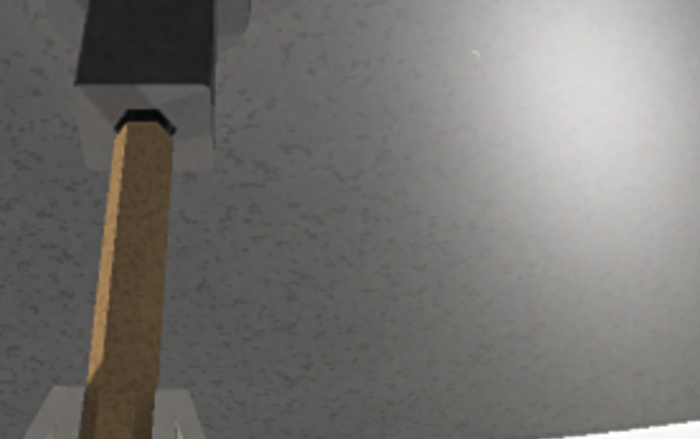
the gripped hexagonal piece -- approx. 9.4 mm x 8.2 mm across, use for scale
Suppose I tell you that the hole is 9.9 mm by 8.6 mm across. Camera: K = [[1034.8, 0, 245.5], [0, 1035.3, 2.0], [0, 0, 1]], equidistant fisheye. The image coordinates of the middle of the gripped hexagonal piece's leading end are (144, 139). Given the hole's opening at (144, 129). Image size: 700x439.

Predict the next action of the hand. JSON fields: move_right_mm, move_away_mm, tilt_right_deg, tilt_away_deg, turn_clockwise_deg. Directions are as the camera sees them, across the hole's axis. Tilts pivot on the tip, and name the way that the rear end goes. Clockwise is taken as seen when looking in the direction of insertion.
{"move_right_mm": -0.1, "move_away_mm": -0.1, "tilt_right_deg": 0, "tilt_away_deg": 0, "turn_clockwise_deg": 0}
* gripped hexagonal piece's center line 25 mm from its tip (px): (132, 269)
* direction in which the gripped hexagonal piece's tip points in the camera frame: [0.00, -0.65, 0.76]
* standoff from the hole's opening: 0.21 cm
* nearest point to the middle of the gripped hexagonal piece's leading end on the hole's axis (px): (144, 139)
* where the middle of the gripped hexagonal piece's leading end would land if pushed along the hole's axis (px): (145, 130)
